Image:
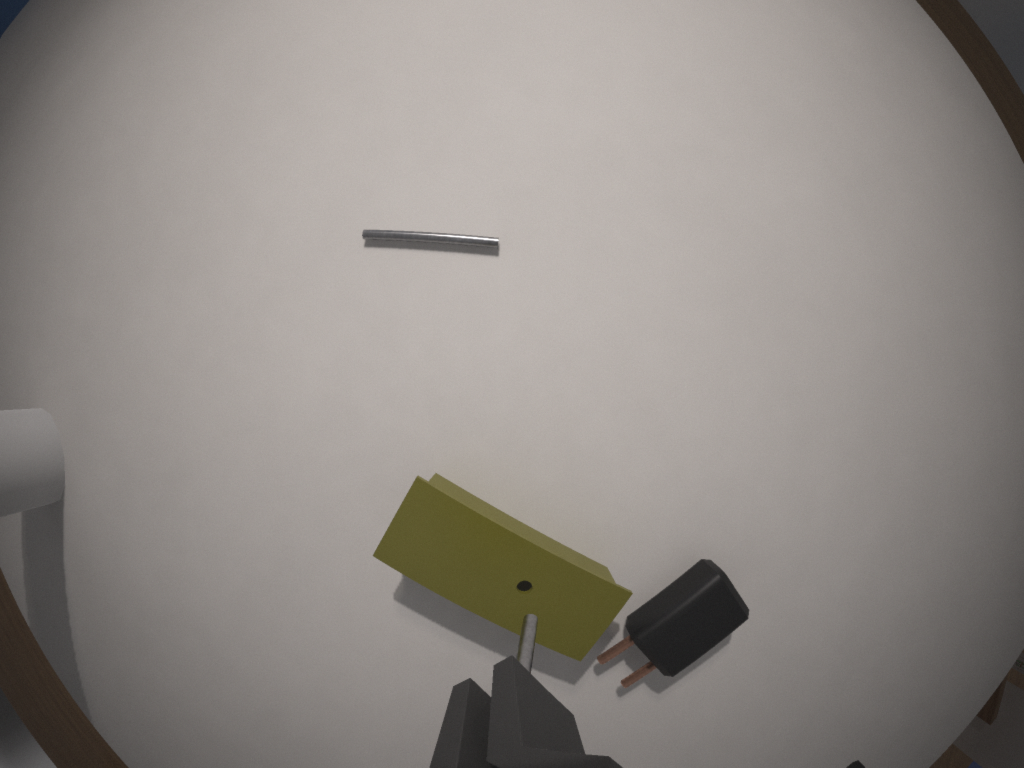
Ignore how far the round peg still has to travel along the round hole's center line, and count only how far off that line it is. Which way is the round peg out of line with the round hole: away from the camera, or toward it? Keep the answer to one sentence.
It is out of line toward the camera.
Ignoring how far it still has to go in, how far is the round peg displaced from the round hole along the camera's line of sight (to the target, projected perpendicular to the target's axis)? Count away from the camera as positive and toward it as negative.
-3.7 mm
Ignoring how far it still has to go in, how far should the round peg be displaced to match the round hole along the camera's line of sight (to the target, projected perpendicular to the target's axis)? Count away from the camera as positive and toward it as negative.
+3.7 mm
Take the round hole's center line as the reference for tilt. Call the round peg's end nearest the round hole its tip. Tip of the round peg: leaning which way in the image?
Right
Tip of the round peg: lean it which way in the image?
Left
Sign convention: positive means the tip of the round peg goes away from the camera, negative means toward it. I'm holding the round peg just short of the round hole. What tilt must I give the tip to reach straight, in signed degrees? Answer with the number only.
5
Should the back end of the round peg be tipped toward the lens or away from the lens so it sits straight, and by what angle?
Toward the lens, 5°
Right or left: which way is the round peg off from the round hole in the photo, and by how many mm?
Right, 1.1 mm
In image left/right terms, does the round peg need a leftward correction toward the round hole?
Yes
